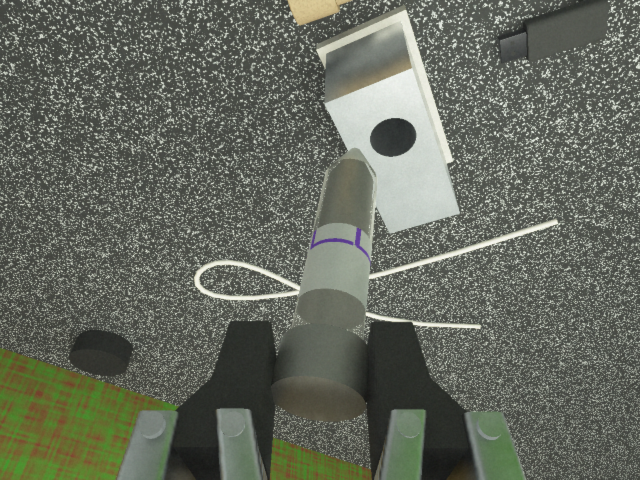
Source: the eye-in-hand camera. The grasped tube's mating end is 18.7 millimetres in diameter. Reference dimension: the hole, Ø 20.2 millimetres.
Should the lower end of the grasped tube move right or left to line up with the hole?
right
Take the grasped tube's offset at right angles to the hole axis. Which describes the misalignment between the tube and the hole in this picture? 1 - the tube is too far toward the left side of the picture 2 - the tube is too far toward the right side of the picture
1
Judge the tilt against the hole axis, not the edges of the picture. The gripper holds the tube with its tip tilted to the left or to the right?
The tip is tilted to the right.
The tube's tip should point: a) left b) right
a
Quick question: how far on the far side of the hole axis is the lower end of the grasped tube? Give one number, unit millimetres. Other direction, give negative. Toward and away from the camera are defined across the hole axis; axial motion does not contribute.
-15.2
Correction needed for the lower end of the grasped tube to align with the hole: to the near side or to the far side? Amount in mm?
15.2 mm to the far side
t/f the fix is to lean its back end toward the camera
false
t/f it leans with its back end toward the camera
true
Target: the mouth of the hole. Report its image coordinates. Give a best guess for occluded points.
(393, 138)
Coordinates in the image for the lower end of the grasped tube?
(355, 152)
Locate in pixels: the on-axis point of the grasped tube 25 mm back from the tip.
(348, 195)
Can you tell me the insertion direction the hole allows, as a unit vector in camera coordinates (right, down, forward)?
[0.02, -0.73, 0.68]
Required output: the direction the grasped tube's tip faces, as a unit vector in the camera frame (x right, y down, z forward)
[0.14, -0.71, 0.69]
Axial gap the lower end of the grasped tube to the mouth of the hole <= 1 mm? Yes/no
no
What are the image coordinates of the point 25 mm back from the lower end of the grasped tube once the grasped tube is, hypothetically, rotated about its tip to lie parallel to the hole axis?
(357, 197)
